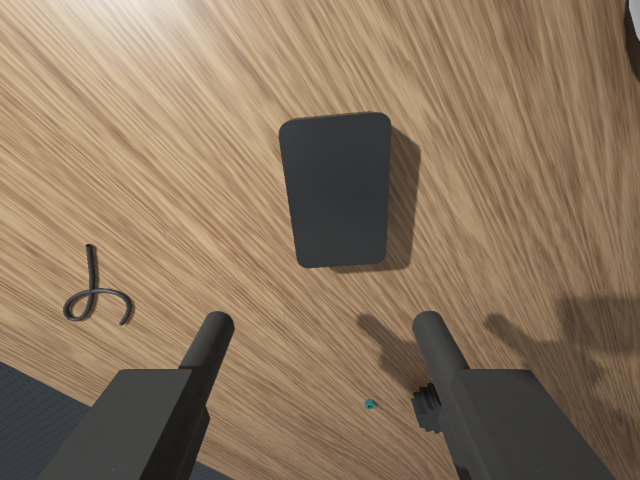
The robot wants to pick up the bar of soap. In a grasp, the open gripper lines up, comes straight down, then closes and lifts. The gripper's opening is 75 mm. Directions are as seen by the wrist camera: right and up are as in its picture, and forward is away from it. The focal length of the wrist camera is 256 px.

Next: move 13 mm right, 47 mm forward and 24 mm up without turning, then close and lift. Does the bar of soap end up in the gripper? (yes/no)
no

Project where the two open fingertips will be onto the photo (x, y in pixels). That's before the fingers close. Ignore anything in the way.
(281, 257) and (405, 256)
